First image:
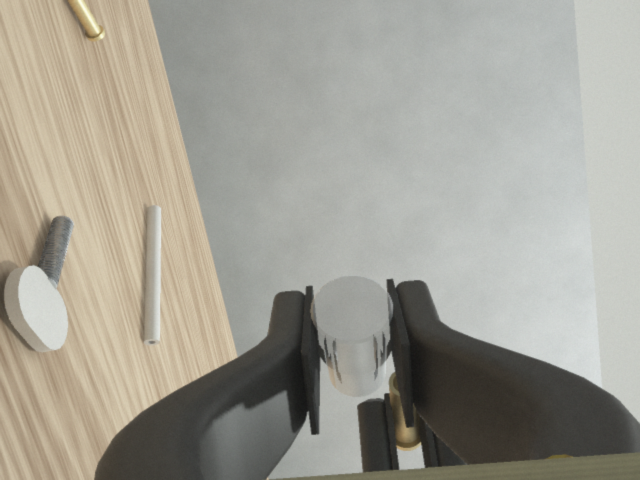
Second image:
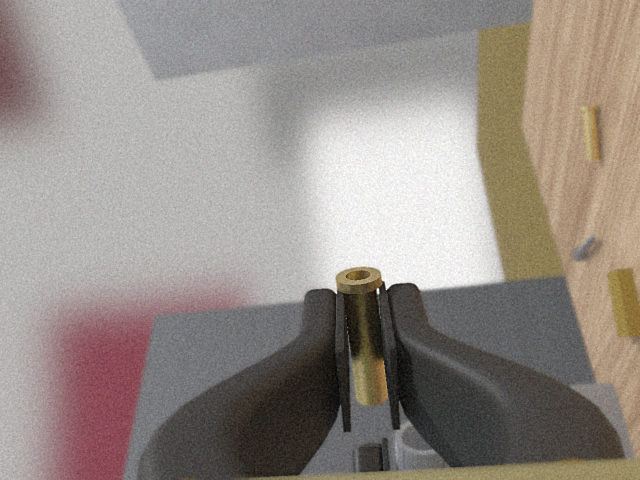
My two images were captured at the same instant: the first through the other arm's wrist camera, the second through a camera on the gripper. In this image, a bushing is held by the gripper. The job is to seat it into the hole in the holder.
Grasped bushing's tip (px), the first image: (403, 382)
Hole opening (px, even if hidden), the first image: (357, 370)
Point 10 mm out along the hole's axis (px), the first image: (359, 392)
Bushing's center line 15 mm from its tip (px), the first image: (405, 411)
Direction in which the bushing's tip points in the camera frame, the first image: [-0.13, -0.65, -0.75]
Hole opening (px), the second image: (422, 436)
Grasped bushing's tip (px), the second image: (372, 396)
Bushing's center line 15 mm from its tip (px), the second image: (365, 334)
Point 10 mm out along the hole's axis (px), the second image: (421, 396)
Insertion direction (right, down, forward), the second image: [0.09, 0.94, 0.33]
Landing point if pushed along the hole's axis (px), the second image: (375, 434)
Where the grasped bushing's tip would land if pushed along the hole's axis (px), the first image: (404, 360)
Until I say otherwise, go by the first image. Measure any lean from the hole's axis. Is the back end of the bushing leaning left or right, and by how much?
Right, 2°
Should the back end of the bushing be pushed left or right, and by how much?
Left, 2°
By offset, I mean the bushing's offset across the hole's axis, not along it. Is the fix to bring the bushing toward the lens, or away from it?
Toward the lens, 2.3 mm.
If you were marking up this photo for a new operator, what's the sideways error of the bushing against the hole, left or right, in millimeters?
Right, 10.1 mm
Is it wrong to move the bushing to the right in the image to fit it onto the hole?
Yes
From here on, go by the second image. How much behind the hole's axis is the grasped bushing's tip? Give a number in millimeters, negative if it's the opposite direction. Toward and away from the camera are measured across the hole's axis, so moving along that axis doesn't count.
0.9
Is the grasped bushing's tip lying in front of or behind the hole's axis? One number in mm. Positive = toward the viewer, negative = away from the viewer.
-0.9
